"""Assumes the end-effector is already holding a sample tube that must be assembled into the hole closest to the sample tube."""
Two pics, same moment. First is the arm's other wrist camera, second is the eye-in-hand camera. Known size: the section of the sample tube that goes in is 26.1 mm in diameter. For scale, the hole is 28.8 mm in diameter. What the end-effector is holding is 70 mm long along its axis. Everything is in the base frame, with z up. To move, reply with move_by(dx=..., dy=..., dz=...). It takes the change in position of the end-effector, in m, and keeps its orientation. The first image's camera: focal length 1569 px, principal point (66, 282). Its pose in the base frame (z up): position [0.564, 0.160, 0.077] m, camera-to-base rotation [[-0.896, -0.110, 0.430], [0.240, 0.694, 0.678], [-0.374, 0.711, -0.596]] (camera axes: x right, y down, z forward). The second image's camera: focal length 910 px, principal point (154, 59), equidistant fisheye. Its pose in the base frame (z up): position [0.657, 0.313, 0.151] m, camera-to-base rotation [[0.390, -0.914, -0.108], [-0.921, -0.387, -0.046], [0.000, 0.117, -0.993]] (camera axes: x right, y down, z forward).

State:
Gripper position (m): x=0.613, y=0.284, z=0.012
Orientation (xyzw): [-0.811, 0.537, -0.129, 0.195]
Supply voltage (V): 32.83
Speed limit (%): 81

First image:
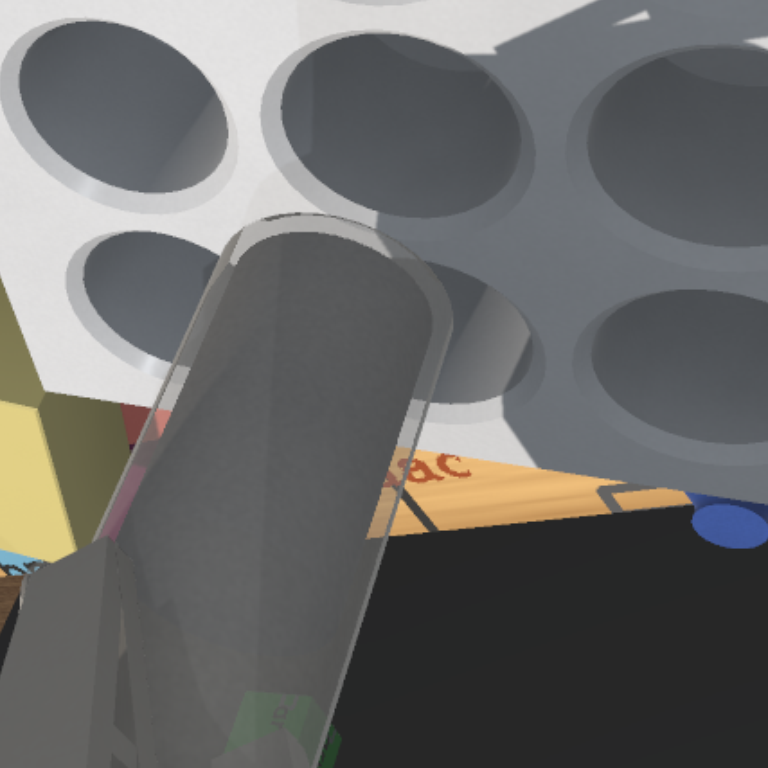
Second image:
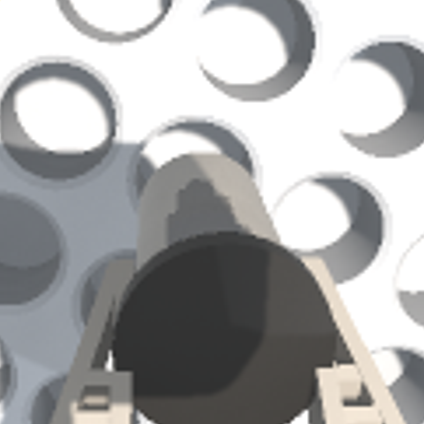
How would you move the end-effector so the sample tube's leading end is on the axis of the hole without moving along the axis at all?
move_by(dx=0.000, dy=0.000, dz=0.000)
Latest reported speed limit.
81%
